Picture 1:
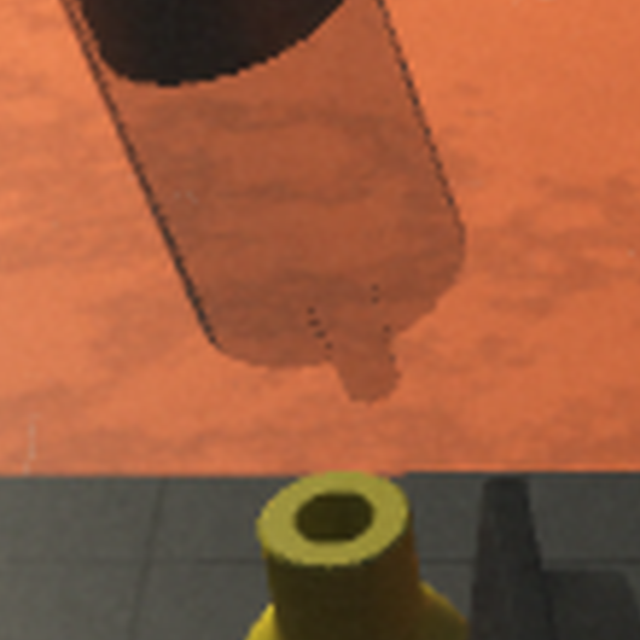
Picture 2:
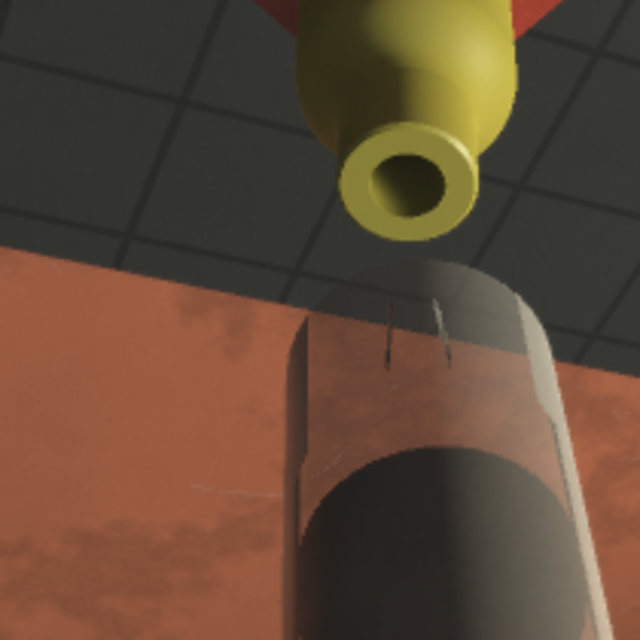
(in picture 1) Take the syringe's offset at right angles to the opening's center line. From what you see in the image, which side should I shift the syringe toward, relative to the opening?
The left
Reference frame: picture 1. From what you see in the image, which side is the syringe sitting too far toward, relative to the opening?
The right
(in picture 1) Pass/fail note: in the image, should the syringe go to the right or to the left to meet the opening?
To the left
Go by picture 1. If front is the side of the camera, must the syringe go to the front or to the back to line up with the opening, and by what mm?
To the front, 1.8 mm.
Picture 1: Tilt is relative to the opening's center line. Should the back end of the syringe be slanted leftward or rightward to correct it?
It should be slanted rightward.
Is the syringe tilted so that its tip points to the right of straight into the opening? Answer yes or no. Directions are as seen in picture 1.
yes
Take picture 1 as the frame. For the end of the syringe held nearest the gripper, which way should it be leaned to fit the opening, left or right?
right
